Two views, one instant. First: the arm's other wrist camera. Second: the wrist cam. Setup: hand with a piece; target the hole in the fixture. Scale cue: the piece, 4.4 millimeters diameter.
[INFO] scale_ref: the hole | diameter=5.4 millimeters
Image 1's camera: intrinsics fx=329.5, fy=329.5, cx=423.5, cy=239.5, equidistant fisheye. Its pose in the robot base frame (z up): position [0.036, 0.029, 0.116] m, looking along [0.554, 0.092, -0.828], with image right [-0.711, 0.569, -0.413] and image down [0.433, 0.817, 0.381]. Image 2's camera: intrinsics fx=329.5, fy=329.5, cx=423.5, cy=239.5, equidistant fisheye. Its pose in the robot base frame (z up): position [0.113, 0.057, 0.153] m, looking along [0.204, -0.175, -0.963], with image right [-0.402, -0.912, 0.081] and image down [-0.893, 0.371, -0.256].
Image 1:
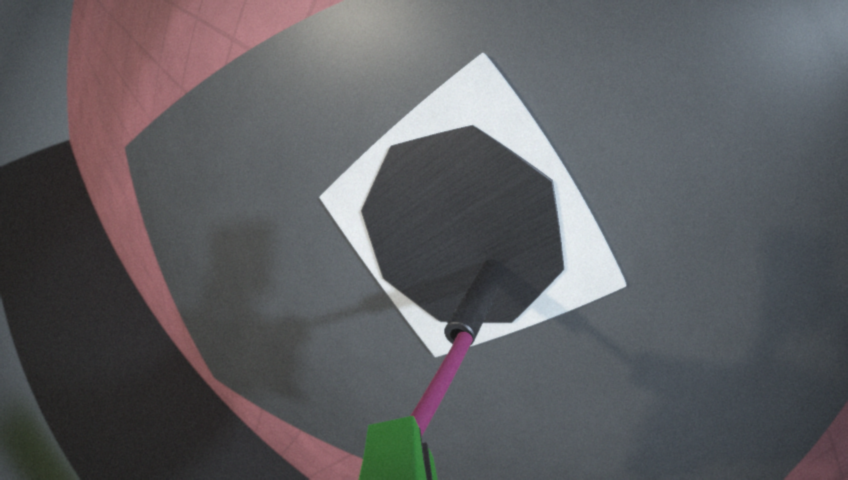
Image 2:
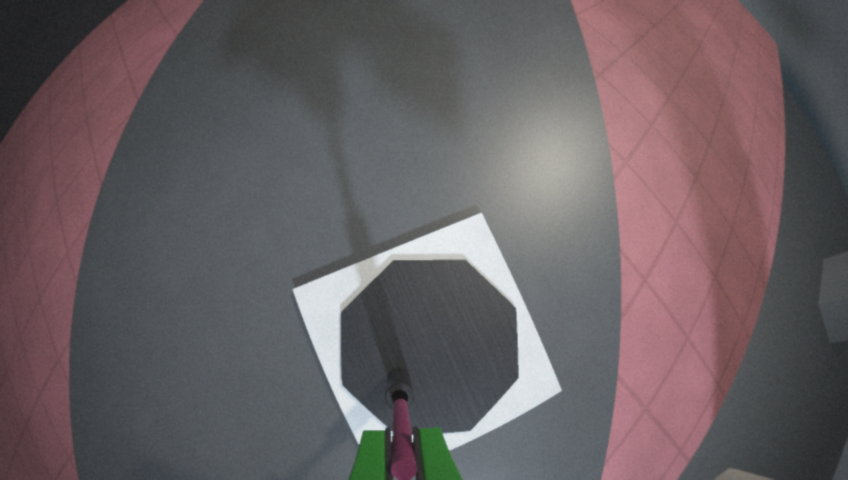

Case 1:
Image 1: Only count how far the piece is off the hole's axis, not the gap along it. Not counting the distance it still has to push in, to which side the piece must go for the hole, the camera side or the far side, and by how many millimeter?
To the far side, 1.4 mm.
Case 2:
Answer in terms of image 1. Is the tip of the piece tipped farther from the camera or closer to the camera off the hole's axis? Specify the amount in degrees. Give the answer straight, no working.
0°
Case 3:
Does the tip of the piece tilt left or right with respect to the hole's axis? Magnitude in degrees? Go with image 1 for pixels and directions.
0°
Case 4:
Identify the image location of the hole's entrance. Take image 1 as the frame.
[458, 335]
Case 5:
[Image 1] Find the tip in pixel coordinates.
[465, 338]
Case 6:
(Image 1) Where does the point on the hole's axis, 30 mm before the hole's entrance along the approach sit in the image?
[413, 414]
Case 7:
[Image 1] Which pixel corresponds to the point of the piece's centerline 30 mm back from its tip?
[419, 419]
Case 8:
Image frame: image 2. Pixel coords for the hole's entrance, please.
[399, 397]
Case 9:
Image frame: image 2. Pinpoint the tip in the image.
[400, 405]
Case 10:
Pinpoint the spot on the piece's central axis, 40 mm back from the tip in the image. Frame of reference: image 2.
[402, 450]
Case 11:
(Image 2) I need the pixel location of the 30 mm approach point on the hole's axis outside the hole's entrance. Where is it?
[400, 424]
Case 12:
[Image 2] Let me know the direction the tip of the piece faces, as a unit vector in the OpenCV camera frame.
[-0.08, 0.26, 0.96]
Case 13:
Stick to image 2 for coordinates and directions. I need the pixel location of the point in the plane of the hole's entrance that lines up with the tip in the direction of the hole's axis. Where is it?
[400, 404]
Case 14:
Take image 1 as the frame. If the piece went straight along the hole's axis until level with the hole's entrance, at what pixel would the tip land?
[466, 335]
